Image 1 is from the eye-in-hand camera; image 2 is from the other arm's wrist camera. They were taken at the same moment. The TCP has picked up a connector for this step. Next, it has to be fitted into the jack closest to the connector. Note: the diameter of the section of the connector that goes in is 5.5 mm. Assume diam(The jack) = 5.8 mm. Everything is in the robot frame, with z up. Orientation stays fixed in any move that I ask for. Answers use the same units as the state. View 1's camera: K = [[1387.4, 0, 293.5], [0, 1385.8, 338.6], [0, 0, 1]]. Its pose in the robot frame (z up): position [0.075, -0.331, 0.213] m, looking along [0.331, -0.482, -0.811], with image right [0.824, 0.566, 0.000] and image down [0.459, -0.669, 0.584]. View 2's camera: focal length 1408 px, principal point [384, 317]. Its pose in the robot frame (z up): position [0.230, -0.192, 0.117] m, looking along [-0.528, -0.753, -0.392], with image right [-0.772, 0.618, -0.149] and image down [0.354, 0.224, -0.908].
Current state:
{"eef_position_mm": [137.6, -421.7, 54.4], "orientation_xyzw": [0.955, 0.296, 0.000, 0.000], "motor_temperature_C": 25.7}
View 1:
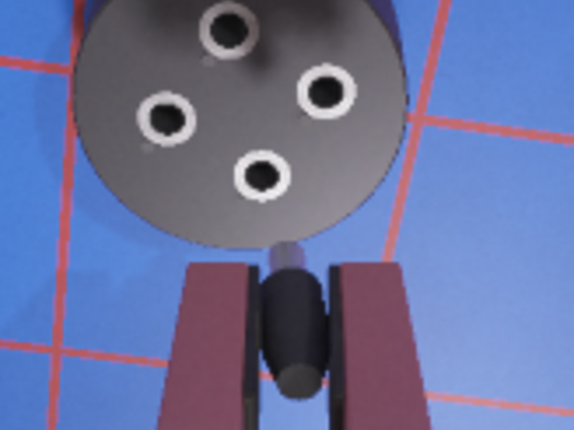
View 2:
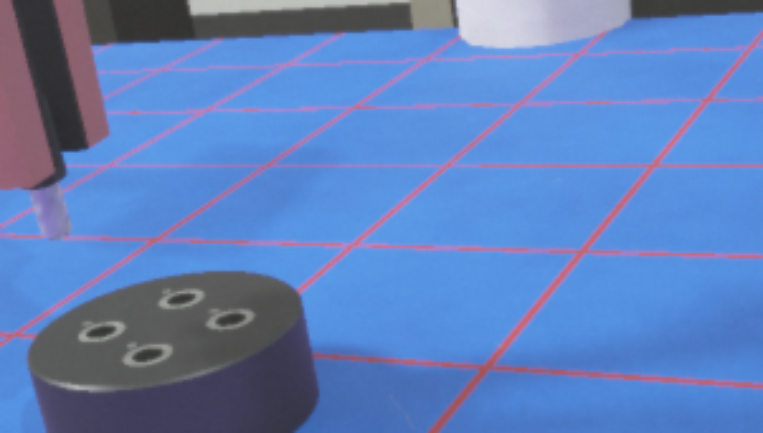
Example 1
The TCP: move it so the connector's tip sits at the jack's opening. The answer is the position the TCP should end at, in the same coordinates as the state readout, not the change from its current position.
[133.6, -422.9, 33.4]
